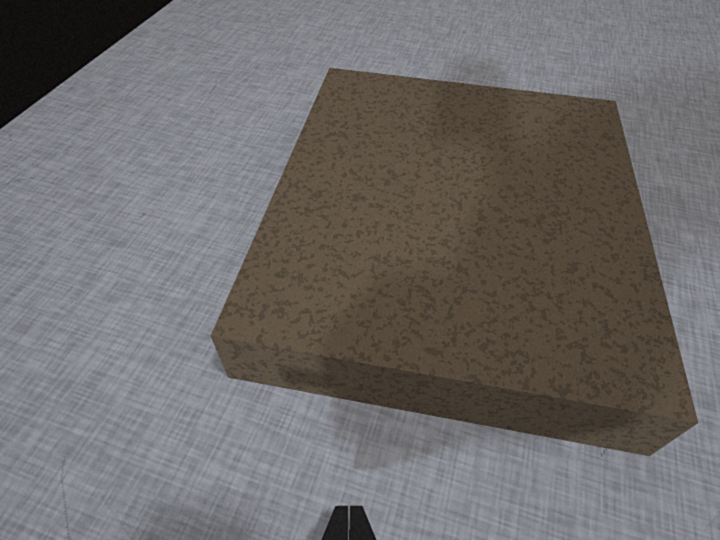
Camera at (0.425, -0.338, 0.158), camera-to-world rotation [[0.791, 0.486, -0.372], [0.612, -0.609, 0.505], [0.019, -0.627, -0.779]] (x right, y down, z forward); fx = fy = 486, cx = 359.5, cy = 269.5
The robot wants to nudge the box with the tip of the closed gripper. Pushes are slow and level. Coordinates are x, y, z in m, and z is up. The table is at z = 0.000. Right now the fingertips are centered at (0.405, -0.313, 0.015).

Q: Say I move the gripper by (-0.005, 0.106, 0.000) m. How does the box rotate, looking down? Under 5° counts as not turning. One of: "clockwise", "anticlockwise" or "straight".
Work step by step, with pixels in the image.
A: The push goes from (348, 513) to (511, 266).
In the image, it goes mostly up.
The center of mass is at (452, 217).
The push's line passes right of the center of mass.
Pushing up, right of the center of mass, turns it counterclockwise.
Answer: anticlockwise

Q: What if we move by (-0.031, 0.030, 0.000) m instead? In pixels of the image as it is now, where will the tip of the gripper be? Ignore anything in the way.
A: (331, 369)

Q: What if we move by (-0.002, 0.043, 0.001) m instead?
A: (430, 389)

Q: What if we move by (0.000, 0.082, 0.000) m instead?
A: (492, 314)

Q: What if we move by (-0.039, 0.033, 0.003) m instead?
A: (318, 345)
